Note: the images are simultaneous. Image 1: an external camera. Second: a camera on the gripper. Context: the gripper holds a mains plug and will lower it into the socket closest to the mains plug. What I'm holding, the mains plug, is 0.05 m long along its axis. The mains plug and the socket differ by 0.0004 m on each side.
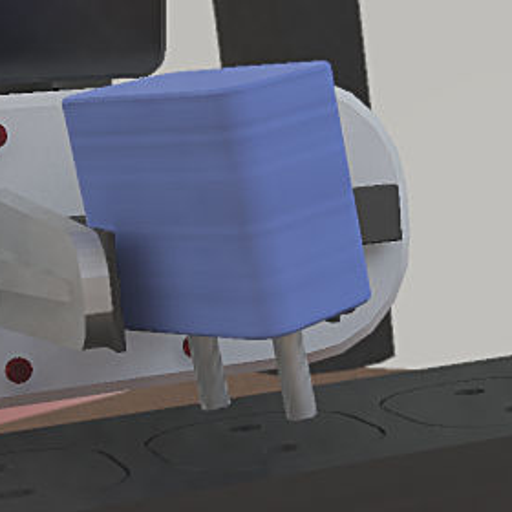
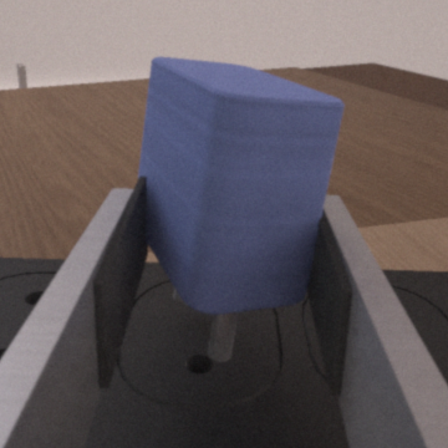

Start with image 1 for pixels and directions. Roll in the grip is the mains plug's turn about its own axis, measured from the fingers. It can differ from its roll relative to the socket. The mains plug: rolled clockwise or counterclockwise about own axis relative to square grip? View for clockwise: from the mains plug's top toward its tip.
counterclockwise

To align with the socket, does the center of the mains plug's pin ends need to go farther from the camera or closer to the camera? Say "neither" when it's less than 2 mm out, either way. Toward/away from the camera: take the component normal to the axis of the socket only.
closer

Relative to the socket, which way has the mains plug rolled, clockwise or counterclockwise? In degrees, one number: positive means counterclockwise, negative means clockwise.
+25

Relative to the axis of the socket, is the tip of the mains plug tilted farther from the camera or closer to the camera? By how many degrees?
farther, 6°

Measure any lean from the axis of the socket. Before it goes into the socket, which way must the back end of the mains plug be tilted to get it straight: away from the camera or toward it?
The back end must be tilted 6° away from the camera.

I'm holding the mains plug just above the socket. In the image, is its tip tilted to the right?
Yes

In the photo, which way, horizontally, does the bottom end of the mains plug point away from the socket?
Right
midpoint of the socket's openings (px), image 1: [263, 438]
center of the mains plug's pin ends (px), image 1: [258, 413]
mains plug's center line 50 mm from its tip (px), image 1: [193, 82]
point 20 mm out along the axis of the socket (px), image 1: [251, 304]
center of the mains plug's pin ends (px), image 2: [199, 326]
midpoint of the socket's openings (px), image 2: [202, 331]
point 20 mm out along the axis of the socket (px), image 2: [203, 244]
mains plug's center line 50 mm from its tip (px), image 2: [238, 78]
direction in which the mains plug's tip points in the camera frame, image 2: [-0.15, 0.96, 0.24]
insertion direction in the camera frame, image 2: [-0.03, 0.95, 0.31]
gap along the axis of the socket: 3.3 mm
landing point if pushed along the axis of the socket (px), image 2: [199, 339]
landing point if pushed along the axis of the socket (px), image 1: [260, 434]

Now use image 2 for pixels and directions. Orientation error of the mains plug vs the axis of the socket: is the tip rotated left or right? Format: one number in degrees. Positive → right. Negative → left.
-7
